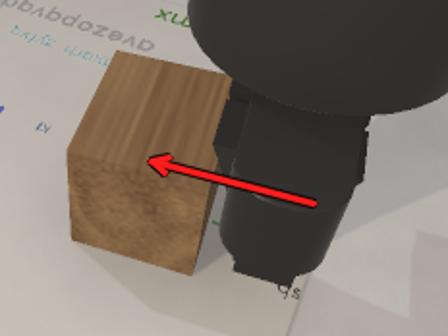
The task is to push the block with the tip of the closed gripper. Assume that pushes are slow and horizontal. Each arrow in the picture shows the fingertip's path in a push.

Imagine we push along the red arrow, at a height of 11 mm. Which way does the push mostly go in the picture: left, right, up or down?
left

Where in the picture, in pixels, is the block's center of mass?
(153, 161)

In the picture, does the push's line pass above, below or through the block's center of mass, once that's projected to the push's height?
Above it

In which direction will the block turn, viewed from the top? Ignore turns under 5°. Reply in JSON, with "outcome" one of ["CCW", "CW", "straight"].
{"outcome": "CCW"}
